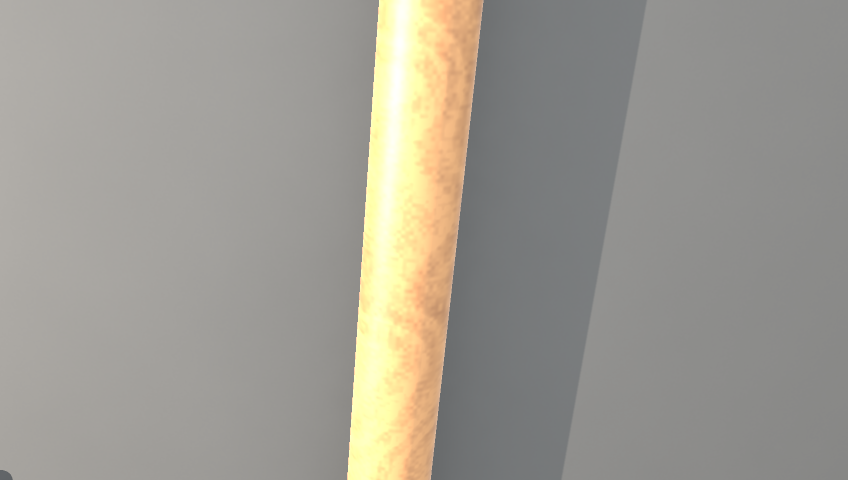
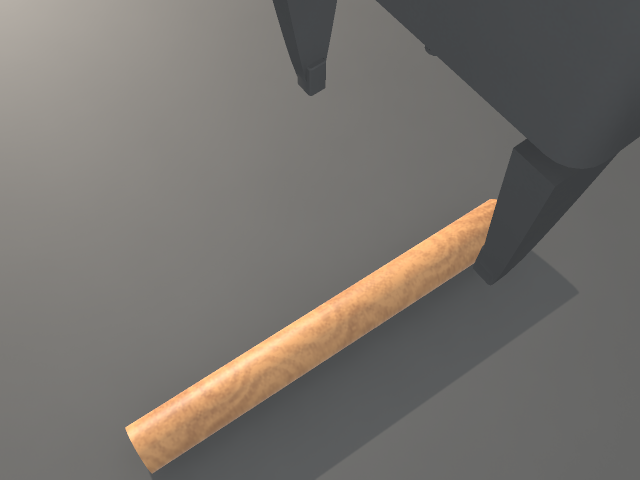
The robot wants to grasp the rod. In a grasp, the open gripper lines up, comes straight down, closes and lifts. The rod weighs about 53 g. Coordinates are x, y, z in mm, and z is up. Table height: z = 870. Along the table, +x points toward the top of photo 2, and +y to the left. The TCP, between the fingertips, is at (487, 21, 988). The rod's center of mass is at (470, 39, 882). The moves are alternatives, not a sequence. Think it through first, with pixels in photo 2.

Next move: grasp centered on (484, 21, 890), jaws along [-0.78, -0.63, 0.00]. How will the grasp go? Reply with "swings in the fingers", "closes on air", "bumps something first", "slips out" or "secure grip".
Open fingertips: (315, 227) and (437, 359)
Their height above the table: 20 mm
Way in: clear.
The fingers overlap it by 4 mm from their tips.
They meet a corner or a slope.
That's too steep for friction to hold.
Answer: slips out

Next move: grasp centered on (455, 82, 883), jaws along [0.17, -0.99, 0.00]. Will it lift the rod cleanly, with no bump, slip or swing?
Open fingertips: (149, 367) and (337, 338)
Their height above the table: 13 mm
Way in: a finger hits the rod at (339, 324).
Answer: No

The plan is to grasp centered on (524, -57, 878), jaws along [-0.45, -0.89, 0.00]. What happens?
Open fingertips: (439, 196) and (600, 263)
Their height above the table: 8 mm
Way in: clear.
The fingers overlap it by 15 mm from their tips.
They only catch its edge, so the first finger pushes it aside.
Answer: A finger catches its edge, and pushes it aside.
